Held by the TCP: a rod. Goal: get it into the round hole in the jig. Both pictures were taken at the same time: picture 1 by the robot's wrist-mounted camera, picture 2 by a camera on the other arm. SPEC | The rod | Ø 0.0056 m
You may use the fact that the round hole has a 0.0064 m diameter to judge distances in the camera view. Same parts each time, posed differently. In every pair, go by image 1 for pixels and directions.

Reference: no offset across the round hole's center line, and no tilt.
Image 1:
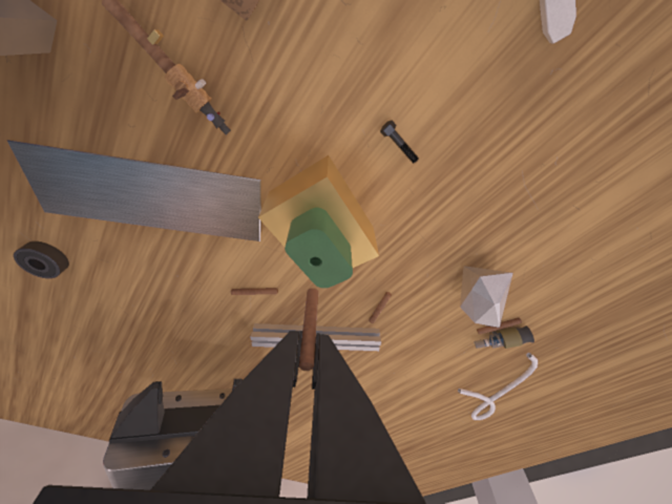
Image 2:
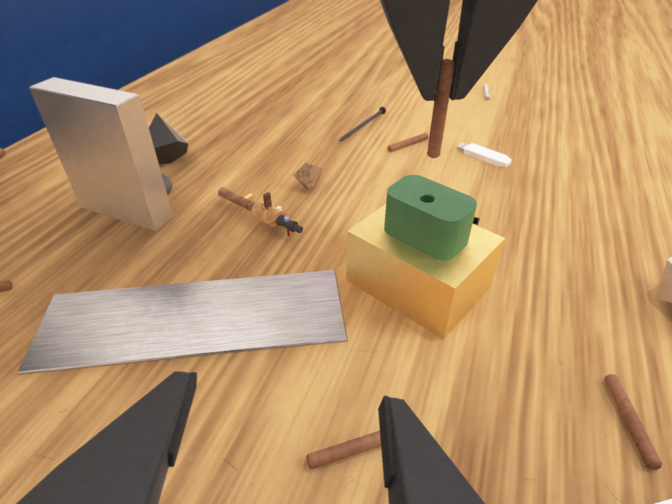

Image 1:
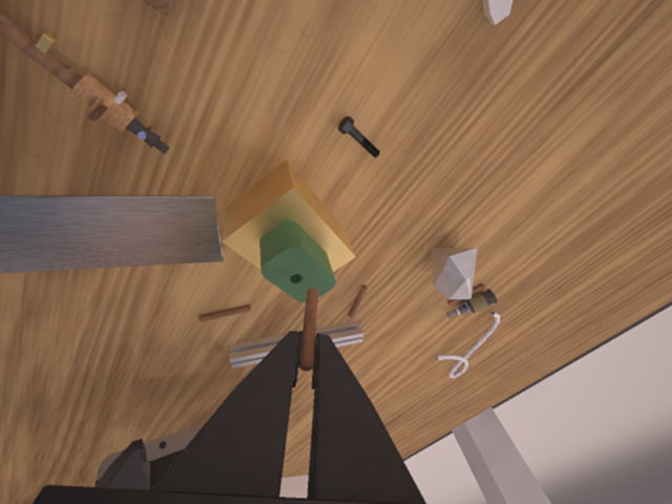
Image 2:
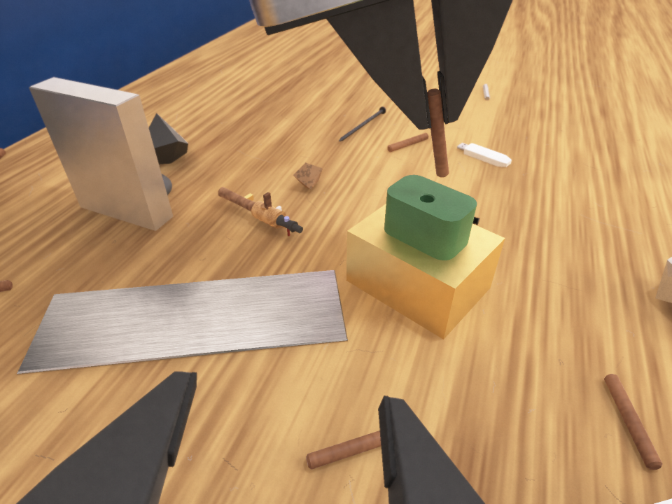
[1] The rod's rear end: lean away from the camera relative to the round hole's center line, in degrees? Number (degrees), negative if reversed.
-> -4
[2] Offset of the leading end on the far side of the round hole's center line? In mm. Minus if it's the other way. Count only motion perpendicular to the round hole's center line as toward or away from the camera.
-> -0.7
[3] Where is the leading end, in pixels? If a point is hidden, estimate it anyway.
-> (312, 290)
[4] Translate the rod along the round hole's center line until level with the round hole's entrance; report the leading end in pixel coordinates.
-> (309, 275)
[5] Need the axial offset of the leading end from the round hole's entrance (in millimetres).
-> 10.4

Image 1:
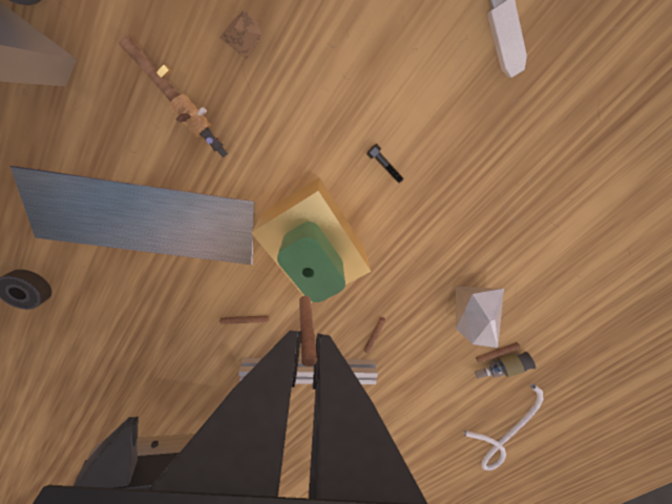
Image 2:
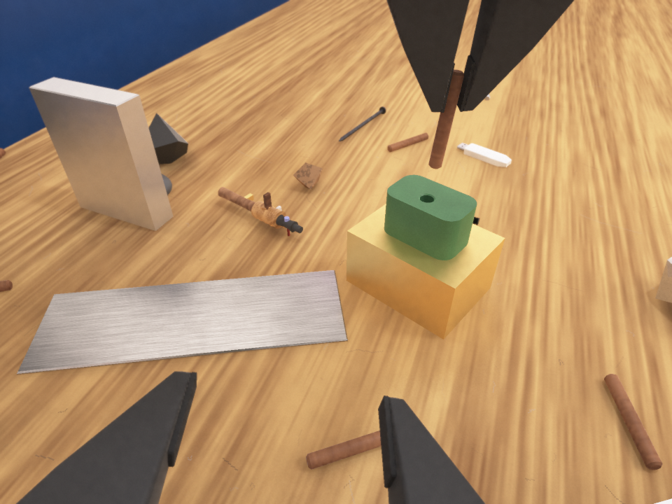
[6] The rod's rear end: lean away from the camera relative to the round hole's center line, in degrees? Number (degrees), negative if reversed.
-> -3
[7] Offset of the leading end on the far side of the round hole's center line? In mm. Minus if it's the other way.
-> 3.7
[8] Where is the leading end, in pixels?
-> (304, 299)
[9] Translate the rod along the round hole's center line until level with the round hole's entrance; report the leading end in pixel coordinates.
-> (306, 278)
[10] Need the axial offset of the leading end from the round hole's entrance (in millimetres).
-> 18.3
